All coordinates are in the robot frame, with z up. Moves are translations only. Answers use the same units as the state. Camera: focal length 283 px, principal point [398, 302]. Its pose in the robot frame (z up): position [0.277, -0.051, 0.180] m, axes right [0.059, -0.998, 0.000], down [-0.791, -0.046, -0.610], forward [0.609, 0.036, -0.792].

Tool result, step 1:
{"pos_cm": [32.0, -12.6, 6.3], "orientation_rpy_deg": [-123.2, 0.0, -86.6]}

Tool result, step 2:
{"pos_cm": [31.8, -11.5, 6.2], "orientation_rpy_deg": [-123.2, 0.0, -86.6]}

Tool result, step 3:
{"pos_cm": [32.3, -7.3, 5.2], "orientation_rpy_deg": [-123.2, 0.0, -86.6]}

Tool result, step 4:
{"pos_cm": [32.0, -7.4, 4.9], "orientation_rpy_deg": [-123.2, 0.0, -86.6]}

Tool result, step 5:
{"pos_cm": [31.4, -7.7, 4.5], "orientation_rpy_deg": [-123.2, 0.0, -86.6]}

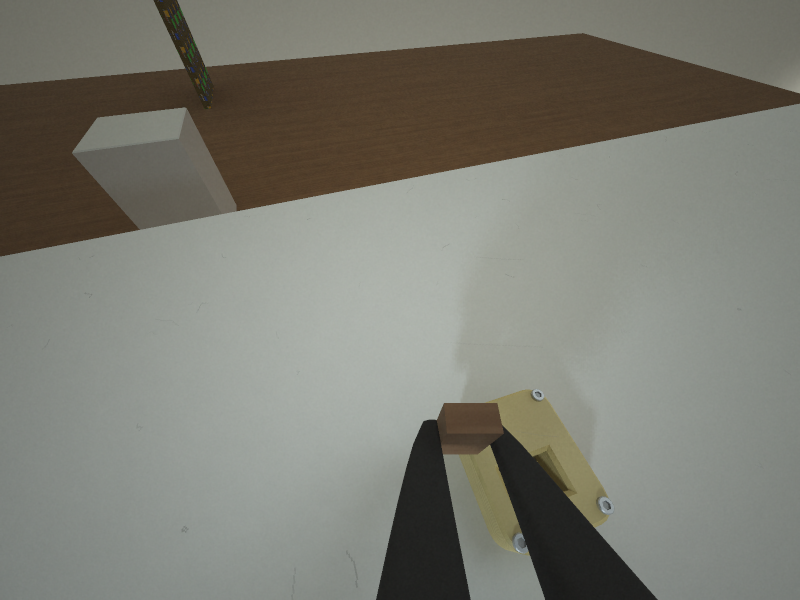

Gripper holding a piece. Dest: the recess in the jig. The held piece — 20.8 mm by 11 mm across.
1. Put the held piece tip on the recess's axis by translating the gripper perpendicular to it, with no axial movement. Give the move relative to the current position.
[-1.3, -3.7, 0.0]
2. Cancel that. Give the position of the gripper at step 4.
[32.0, -7.4, 4.9]
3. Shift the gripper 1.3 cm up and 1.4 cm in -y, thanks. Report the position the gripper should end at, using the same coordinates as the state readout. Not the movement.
[31.4, -9.1, 5.8]
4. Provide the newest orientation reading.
[-123.2, 0.0, -86.6]
